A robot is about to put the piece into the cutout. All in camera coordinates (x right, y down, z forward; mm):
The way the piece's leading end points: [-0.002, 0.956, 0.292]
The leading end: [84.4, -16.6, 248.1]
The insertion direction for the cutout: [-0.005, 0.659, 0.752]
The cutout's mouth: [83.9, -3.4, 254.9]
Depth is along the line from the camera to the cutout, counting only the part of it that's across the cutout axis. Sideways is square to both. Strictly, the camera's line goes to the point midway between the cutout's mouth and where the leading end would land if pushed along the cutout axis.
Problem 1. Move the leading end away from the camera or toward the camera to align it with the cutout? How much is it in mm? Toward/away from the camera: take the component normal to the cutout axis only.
toward, 5.1 mm

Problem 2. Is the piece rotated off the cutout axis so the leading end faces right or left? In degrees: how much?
right, 13.5 deg

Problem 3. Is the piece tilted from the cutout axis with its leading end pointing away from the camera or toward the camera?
toward

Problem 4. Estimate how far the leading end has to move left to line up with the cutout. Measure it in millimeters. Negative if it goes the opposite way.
-2.1
